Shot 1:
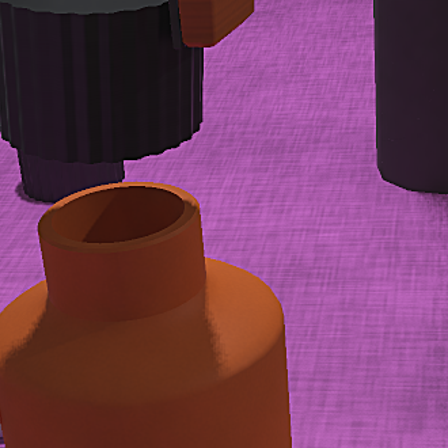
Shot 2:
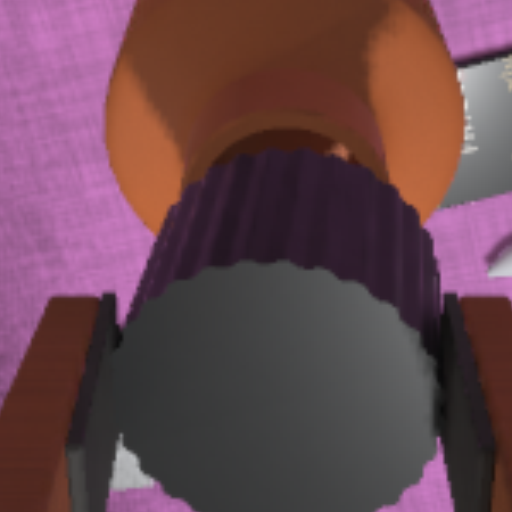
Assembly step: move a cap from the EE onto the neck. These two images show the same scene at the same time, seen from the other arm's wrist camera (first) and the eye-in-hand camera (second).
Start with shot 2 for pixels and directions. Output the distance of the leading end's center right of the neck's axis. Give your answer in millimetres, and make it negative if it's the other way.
1.0
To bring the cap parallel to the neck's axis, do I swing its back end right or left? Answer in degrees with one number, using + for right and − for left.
6.1
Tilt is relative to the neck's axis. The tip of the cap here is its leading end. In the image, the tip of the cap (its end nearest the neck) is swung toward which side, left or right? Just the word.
right
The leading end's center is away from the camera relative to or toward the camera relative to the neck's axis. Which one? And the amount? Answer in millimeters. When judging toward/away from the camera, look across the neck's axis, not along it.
Toward, 0.3 mm
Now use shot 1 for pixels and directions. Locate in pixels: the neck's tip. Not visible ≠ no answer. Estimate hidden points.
[117, 213]
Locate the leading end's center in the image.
[99, 121]
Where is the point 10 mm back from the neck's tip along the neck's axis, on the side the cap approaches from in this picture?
[111, 166]
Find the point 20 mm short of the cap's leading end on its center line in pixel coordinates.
[96, 16]
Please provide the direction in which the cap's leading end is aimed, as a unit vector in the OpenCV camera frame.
[0.05, 0.82, 0.57]
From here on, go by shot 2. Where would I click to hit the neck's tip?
[285, 206]
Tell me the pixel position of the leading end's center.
[295, 275]
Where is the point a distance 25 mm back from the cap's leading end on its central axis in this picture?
[275, 395]
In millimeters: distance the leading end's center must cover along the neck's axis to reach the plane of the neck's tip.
19.2 mm
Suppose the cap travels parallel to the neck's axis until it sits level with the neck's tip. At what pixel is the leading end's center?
[292, 204]
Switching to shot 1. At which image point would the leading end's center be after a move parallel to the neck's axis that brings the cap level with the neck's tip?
[112, 213]
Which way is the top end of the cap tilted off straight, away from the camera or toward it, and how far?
Toward the camera, 3.0 degrees
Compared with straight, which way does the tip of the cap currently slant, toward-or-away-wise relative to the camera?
Away from the camera
